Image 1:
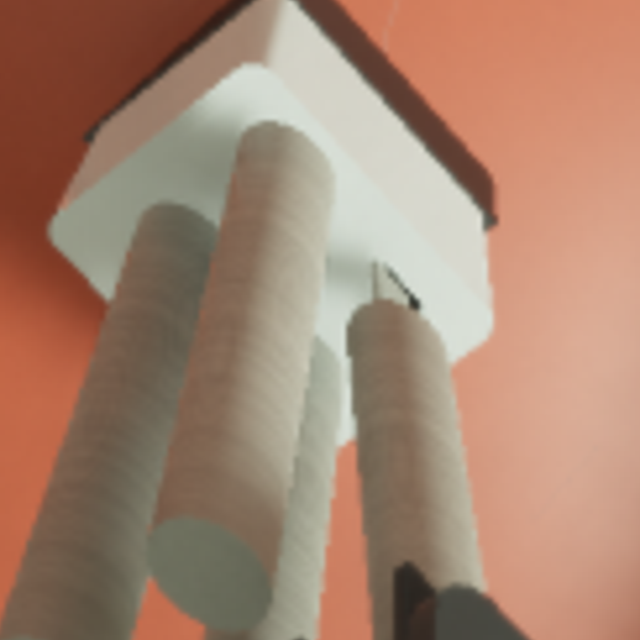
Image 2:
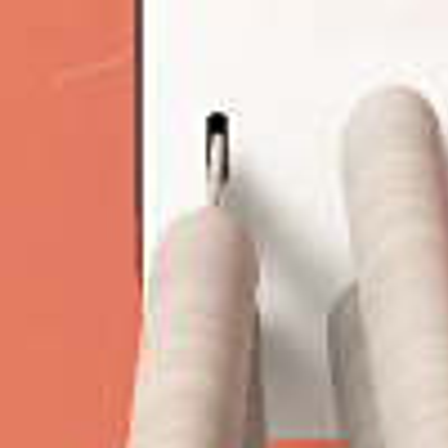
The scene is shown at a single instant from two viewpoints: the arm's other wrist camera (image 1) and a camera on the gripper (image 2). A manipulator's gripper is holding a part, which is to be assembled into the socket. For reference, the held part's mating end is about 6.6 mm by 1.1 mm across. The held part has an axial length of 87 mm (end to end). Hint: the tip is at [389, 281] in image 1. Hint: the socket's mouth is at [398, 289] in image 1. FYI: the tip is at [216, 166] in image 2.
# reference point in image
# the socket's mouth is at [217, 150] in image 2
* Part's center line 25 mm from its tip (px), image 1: [402, 387]
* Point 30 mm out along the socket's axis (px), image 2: [227, 346]
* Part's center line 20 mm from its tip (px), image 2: [202, 293]
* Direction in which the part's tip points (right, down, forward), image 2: [0.09, -0.65, 0.76]
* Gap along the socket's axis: 0 mm
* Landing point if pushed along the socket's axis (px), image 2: [216, 165]
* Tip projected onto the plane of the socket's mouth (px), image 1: [389, 280]
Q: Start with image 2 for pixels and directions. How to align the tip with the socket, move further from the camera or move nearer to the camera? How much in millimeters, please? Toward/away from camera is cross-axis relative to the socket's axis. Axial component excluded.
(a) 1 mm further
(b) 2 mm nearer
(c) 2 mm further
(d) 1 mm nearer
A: b
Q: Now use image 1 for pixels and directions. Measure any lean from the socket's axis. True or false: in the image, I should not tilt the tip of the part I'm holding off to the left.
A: True
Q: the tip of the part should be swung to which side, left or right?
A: right
